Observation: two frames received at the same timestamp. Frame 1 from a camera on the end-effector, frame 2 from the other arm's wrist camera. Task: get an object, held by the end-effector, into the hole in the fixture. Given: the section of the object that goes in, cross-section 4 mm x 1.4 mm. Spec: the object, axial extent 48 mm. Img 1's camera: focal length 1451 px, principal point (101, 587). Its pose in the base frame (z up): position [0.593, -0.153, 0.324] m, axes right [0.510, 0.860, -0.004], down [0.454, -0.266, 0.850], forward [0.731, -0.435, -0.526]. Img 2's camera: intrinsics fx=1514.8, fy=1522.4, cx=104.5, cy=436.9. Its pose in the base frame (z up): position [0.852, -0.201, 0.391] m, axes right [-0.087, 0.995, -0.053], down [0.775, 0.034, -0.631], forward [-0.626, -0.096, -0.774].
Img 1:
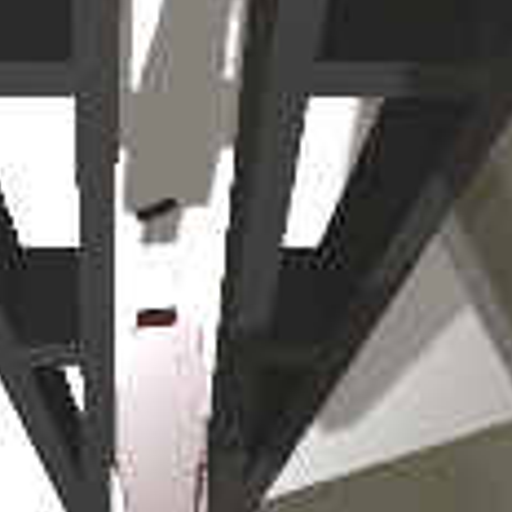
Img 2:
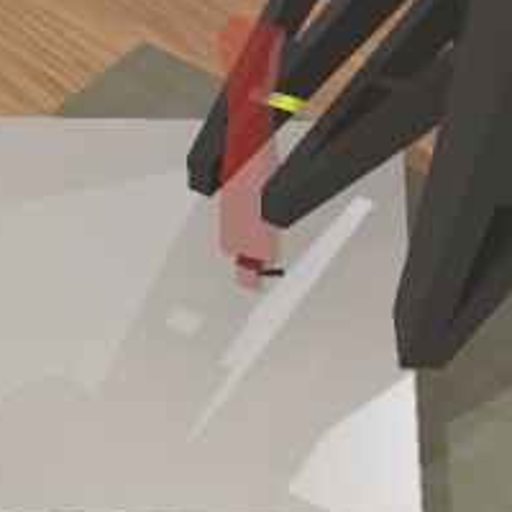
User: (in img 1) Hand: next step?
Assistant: Swing the object's rear end 2° closer to the camera, pivoting on its leading end. Turn it 22° counterclockwise, as seen from its rear end. Move the object 6 mm closer to the camera. Then push it straight in.

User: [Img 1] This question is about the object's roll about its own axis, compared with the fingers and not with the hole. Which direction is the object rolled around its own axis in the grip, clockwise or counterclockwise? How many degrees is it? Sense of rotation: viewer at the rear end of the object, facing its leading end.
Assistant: Can't tell exactly from this view: somewhere between 17° clockwise and 14° counterclockwise. I'd look again from closer, or from another side.
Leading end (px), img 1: (156, 278)
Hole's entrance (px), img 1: (155, 210)
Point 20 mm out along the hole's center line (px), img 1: (159, 373)
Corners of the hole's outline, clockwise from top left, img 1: (132, 213), (171, 196), (179, 207), (140, 224)
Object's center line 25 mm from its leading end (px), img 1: (161, 493)
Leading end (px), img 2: (250, 285)
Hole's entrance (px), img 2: (270, 272)
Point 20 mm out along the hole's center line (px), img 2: (274, 175)
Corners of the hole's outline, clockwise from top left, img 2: (256, 268), (283, 269), (283, 276), (256, 276)
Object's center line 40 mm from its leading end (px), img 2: (251, 78)
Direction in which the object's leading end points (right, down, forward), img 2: [0.07, 0.60, 0.79]
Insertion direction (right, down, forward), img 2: [0.05, 0.63, 0.77]
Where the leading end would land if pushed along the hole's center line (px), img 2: (249, 297)
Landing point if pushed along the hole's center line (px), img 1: (155, 258)
